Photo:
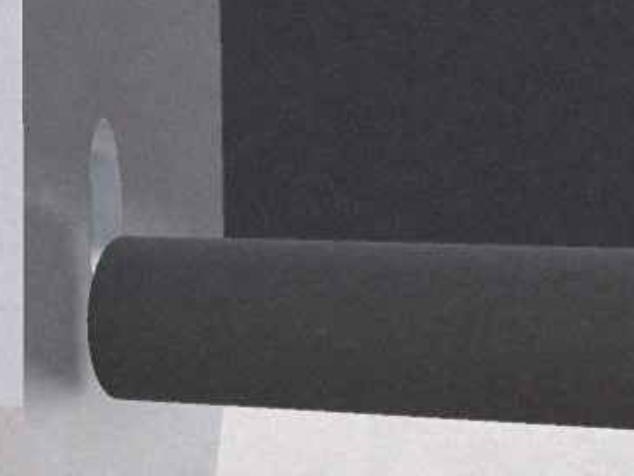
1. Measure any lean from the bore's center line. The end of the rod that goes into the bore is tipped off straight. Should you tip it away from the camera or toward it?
toward
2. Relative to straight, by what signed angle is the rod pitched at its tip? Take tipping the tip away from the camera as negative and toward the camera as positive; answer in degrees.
-15°
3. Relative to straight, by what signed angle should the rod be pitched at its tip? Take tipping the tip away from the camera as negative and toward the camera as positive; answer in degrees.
+15°
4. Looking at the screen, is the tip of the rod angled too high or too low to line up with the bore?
Too high
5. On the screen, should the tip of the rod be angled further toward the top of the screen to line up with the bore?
No
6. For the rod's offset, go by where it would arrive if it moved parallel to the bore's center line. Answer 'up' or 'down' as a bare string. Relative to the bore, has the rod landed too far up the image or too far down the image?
down
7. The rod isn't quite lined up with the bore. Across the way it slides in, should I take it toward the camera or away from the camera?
away
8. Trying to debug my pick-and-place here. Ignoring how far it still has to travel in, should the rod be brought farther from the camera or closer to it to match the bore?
Farther
